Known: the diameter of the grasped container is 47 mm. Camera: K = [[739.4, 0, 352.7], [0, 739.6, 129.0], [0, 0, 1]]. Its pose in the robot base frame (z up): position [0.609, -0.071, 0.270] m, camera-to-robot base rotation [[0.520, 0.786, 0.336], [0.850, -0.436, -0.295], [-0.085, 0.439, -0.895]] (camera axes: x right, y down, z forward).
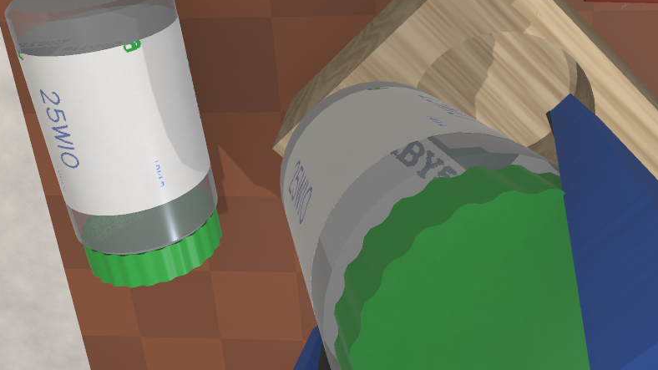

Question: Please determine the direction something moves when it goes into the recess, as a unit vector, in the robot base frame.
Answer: [0.00, 0.00, -1.00]
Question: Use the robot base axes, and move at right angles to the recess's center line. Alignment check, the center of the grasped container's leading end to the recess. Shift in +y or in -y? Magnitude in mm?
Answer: +y, 28.6 mm
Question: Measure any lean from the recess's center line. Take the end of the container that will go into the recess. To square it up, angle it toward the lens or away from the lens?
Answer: Toward the lens
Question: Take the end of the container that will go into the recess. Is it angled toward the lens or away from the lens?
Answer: Away from the lens
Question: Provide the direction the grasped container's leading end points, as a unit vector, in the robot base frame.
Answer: [0.08, -0.35, -0.93]
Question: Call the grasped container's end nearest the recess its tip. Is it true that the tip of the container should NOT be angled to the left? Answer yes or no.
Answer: yes
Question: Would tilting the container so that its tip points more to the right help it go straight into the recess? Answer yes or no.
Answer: yes
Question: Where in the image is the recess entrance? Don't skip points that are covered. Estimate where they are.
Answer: [501, 118]
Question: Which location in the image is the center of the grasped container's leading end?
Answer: [375, 175]
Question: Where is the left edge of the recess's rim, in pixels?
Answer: [409, 123]
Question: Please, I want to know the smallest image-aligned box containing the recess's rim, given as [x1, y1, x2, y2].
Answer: [410, 32, 595, 196]
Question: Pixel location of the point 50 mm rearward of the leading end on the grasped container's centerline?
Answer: [433, 247]
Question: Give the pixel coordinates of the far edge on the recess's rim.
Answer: [502, 197]
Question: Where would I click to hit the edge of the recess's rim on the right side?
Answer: [595, 114]
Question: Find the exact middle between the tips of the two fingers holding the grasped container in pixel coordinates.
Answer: [442, 231]
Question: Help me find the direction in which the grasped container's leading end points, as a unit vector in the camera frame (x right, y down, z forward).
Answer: [-0.18, -0.20, 0.96]
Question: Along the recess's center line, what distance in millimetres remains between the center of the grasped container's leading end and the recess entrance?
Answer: 34.3 mm
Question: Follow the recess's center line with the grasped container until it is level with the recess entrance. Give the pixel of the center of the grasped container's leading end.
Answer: [382, 116]
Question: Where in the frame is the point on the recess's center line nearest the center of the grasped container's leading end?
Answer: [514, 179]
